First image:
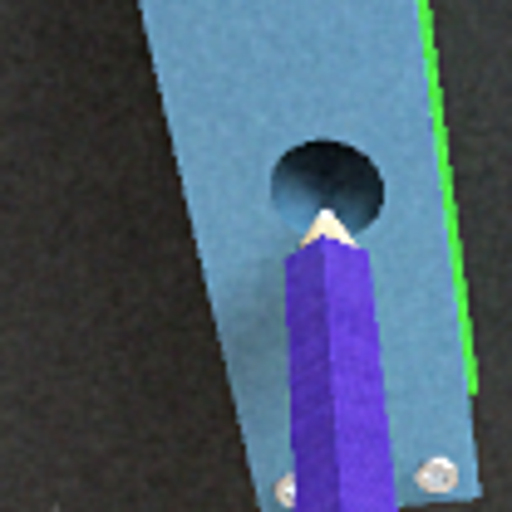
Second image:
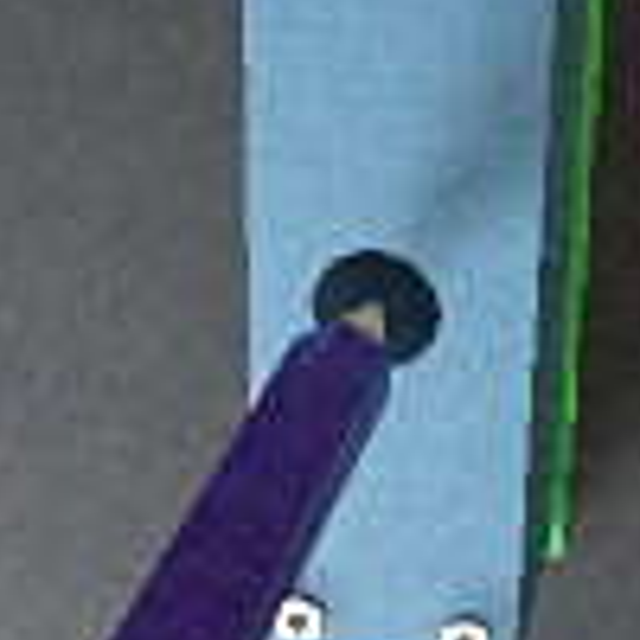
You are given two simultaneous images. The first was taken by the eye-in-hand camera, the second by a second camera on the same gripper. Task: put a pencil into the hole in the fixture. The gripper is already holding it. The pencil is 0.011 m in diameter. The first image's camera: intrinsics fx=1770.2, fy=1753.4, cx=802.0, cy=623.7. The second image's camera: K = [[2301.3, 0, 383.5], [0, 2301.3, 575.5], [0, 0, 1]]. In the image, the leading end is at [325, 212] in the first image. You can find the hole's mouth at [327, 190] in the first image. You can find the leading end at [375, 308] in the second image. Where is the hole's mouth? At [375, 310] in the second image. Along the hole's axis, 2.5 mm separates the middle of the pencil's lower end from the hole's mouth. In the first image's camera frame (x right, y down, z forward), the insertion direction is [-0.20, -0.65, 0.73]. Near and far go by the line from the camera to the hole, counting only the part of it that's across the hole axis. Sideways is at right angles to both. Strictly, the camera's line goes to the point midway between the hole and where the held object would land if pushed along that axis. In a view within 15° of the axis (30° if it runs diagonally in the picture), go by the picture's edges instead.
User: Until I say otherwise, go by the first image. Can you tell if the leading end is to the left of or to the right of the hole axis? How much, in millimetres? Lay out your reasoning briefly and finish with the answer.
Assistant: Leading end at [325, 212], hole at [327, 190]
Gap along the axis ≈ 2.5 mm
Pushed straight in, it lands at [325, 202]
Its miss has a component of 2.4 px to the left
Scale that way ≈ 8.4 px/mm
Offset = 2.4 / 8.4 = 0.3 mm
So: Left, 0.3 mm
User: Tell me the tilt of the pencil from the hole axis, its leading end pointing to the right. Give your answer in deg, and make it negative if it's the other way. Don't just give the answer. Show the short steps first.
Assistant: Leading end at [325, 212]
50 mm back along its center line: [343, 461]
If it were straight, that would be at [328, 446]
The difference has a component of 15.3 px to the right
At about 10.09 px/mm, that's 15.3 / 10.09 = 1.5 mm
Its back end leans asin(1.5 / 50) = 2° that way, so its leading end points to the left
So: -2
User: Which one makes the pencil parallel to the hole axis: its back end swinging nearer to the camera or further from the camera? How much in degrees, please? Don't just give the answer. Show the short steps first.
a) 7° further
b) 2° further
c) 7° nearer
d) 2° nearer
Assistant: Leading end at [325, 212]
50 mm back along its center line: [343, 461]
If it were straight, that would be at [328, 446]
The difference has a component of 14.4 px further from the camera
At about 7.91 px/mm, that's 14.4 / 7.91 = 1.8 mm
Its back end leans asin(1.8 / 50) = 2° that way, so its leading end points nearer to the camera
So: d
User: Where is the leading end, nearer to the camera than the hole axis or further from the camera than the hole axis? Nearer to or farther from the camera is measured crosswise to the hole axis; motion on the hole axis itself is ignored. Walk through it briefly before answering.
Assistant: The first image: leading end at [325, 212], hole at [327, 190]
The second image: leading end at [375, 308], hole at [375, 310]
Let g be the gap along the axis, d the offset away from the first image's camera, and s the offset to the right in the first image
s ≈ -0.3 mm
In the first image it looks 2.6 mm out along the axis: 0.46 g + 0.89 d = 2.6
In the second image it looks -0.2 mm out along the axis: 0.49 g - 0.85 d + 0.19 s = -0.2
Solving: g = 2.5 mm, d = 1.6 mm
So: Further
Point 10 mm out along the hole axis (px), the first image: [328, 230]
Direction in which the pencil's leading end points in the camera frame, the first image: [-0.23, -0.68, 0.70]
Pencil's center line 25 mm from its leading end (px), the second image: [314, 418]
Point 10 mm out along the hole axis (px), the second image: [355, 355]
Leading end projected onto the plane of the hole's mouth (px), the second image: [380, 297]
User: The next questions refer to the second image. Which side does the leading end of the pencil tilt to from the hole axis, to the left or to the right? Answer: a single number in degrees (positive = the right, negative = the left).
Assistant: +2
